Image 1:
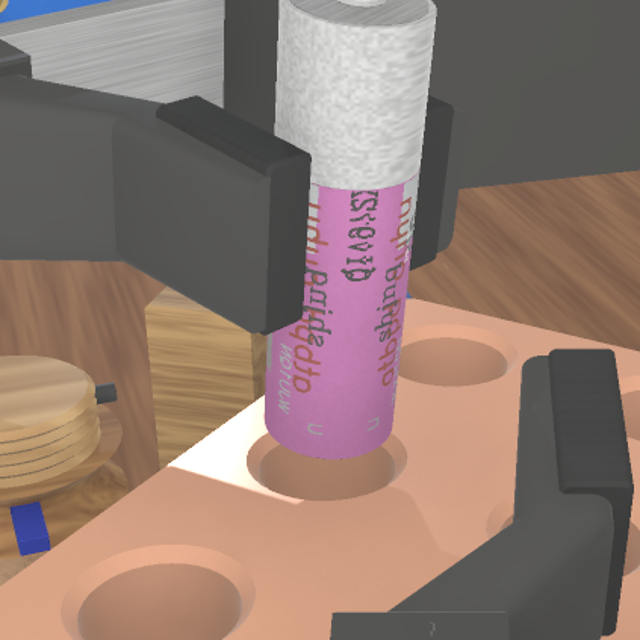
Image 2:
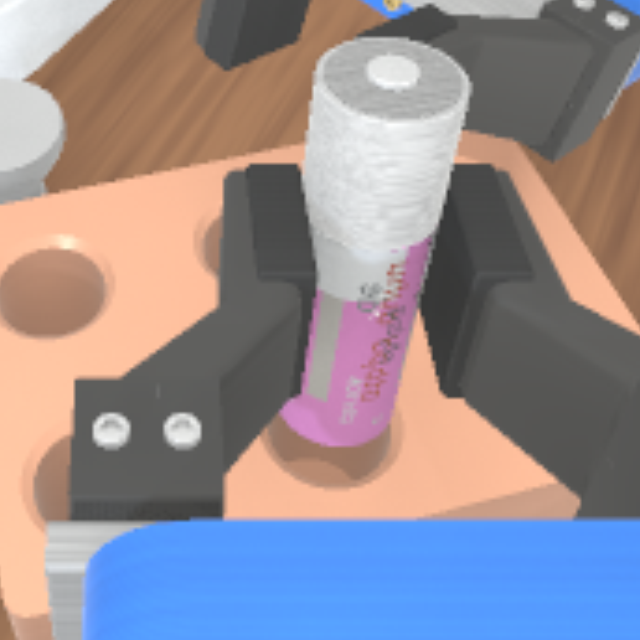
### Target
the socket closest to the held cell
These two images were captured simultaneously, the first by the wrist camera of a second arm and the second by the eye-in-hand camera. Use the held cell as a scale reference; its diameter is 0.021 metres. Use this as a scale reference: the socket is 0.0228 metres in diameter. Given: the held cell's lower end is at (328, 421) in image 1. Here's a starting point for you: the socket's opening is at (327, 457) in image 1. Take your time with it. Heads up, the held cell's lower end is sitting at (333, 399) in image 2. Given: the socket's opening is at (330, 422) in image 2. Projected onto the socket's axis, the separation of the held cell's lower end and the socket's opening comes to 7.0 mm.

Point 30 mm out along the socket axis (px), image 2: (349, 330)
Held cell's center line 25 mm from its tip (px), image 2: (351, 304)
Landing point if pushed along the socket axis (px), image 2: (329, 419)
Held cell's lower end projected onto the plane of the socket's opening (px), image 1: (329, 458)

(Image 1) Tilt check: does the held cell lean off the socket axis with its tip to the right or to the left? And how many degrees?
4 degrees left

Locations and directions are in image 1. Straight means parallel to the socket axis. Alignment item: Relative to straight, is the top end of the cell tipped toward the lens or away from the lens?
The top end is tipped 7° toward the lens.

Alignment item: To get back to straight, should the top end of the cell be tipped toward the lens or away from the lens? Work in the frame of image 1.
The top end should be tipped 7° away from the lens.

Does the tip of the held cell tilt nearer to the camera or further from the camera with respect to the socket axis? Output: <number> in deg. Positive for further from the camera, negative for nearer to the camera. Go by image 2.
-8

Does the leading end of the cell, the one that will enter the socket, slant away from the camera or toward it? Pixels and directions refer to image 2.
toward
